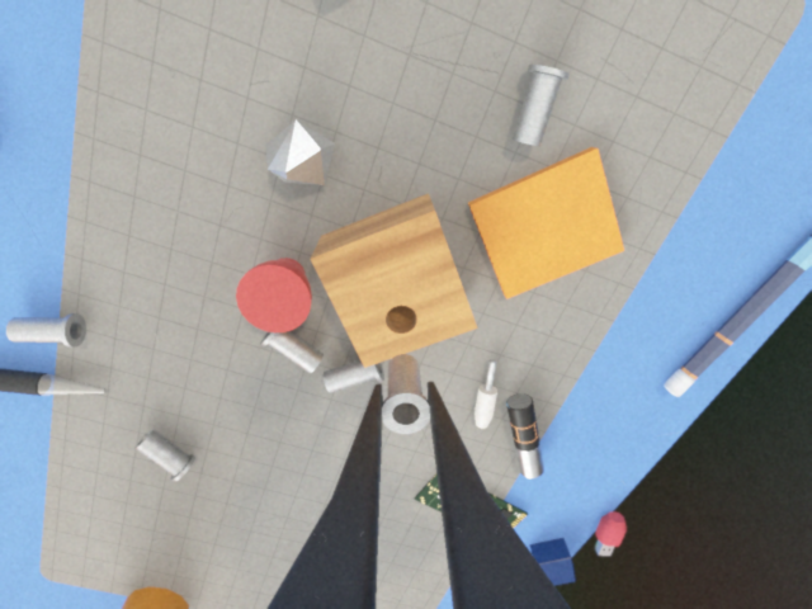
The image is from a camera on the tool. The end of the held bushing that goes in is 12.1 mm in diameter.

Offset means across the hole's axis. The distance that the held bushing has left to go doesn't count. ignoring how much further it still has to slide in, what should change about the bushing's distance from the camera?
make it closer

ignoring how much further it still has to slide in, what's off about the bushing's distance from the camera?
it's too far

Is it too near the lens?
No
